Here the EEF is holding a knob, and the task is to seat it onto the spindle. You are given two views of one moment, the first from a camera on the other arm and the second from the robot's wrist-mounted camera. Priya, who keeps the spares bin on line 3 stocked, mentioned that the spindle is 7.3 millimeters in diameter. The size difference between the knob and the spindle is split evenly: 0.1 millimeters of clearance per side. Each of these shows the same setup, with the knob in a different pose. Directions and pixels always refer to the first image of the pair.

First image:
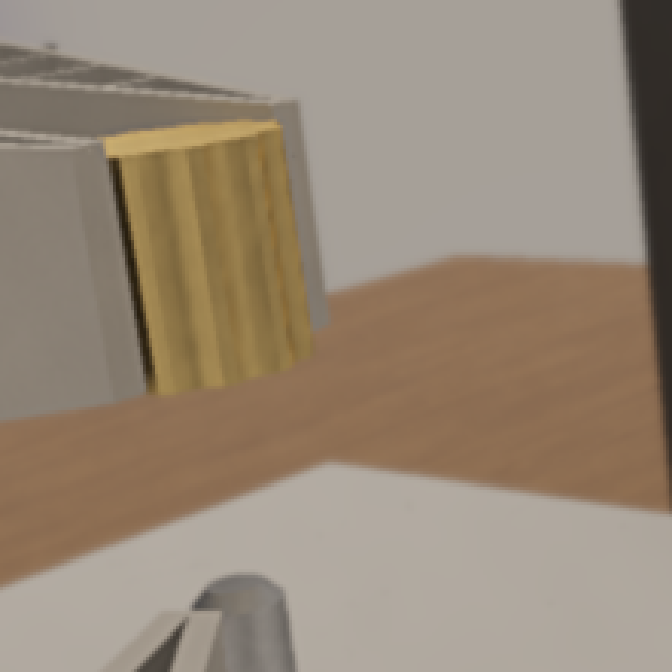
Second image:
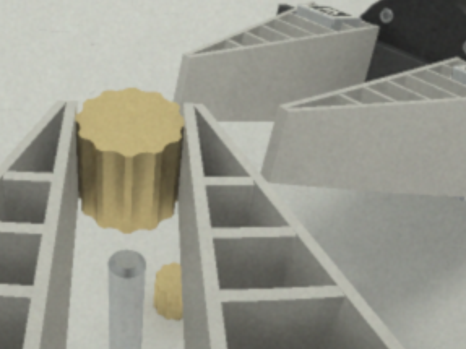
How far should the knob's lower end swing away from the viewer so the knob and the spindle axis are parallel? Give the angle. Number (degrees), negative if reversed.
-0.1
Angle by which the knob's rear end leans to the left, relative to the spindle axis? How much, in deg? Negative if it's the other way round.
0.1
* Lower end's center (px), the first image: [199, 365]

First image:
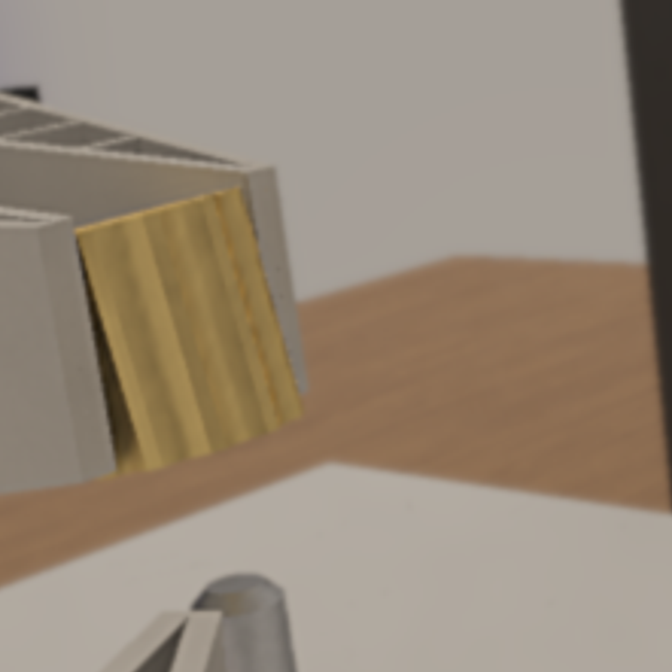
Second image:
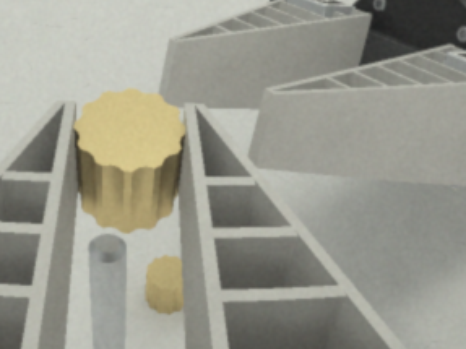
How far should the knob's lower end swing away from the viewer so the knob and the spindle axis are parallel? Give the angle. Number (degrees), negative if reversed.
6.3
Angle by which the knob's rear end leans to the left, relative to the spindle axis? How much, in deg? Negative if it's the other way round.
6.9
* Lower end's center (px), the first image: [190, 442]
